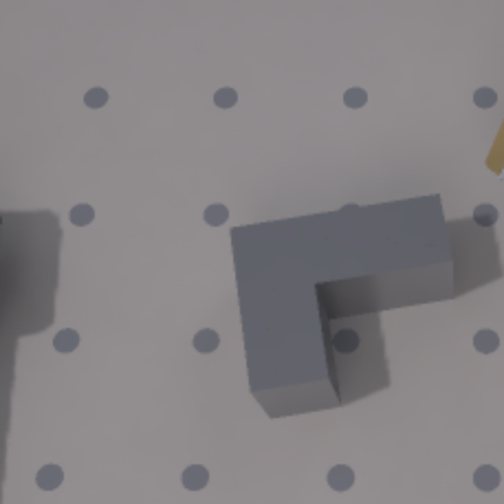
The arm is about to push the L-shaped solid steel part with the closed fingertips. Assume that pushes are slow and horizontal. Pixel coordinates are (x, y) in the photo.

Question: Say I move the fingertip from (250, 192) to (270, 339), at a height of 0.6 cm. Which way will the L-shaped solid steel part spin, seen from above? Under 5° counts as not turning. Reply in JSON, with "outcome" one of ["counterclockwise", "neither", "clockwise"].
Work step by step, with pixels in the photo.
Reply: In the photo, it goes mostly down.
The center of mass is at (329, 292). Projected to the push's height, it's at (333, 303).
The push's line passes left of the center of mass.
Pushing down, left of the center of mass, turns it counterclockwise.
Answer: {"outcome": "counterclockwise"}
